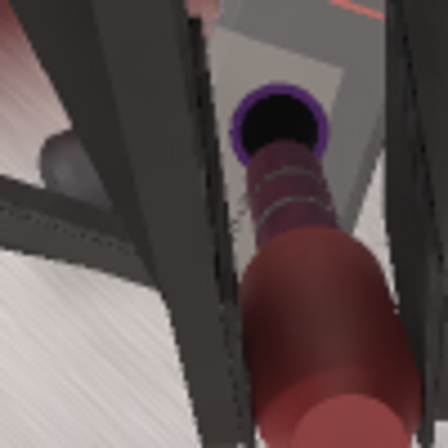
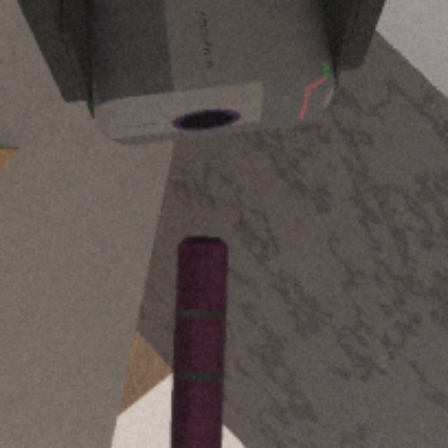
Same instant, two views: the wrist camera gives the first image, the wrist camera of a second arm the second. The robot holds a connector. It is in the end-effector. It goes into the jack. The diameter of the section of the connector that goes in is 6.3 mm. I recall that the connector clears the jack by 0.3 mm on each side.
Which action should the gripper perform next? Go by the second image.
Swing the connector's tail end 9° right and 5° toward the camera, pivoting on its leading end. Shift the connector 0.002 m right and 0.001 m toward the camera. Then guide it straight in.
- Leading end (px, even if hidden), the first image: (283, 175)
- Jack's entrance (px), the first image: (279, 132)
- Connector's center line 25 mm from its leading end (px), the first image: (307, 274)
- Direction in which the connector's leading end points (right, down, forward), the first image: [-0.10, -0.37, 0.92]
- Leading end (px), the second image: (203, 237)
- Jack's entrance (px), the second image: (206, 120)
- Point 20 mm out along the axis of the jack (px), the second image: (226, 276)
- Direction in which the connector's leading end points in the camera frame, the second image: [0.03, -0.97, 0.25]
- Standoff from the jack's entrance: 0.015 m
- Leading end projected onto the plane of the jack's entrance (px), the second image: (189, 123)
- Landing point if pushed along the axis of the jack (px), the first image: (278, 158)
